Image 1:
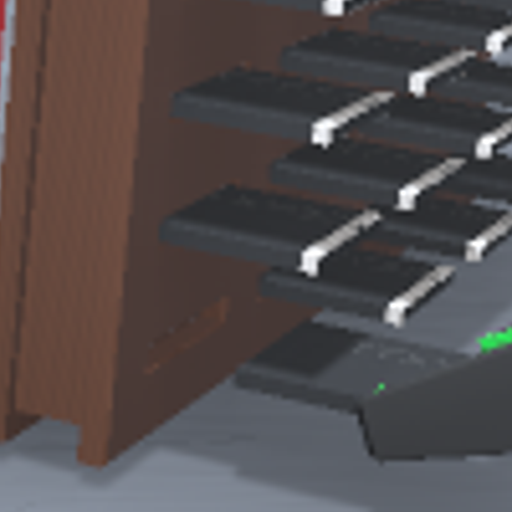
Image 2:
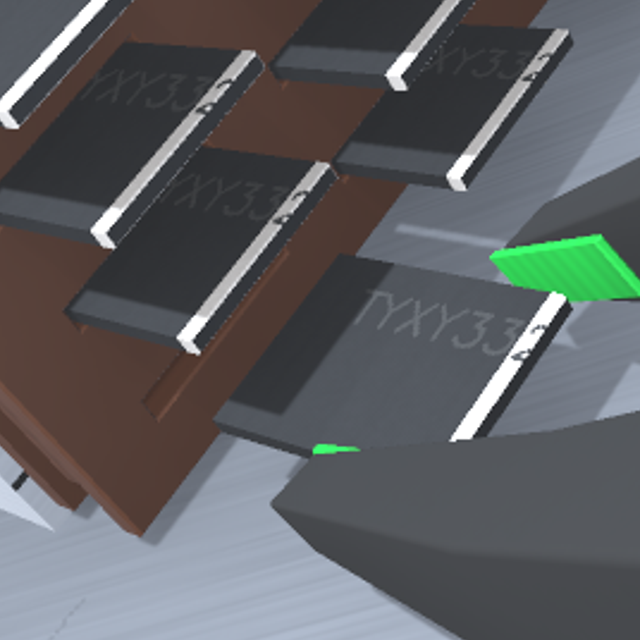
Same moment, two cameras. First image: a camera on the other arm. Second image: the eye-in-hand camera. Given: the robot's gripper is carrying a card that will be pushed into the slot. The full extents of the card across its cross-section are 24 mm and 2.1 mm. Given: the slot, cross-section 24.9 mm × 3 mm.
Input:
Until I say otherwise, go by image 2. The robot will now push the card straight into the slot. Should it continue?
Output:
Yes. It's lined up and straight, so push it straight in.
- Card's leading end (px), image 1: (269, 351)
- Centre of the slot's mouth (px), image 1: (188, 333)
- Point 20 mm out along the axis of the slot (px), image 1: (344, 368)
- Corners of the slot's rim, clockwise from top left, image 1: (149, 346), (227, 297), (224, 321), (147, 371)
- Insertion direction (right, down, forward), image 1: [-0.91, -0.10, 0.41]
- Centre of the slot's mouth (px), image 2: (217, 325)
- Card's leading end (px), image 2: (280, 340)
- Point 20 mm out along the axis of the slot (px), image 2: (341, 355)
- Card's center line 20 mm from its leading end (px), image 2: (415, 373)
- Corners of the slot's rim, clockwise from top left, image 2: (274, 235), (286, 253), (158, 418), (143, 401)
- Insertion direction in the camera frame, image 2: [-0.72, -0.18, 0.67]
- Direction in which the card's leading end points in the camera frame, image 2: [-0.72, -0.18, 0.67]
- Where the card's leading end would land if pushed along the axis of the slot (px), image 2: (217, 325)
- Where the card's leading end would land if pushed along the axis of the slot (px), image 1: (188, 333)
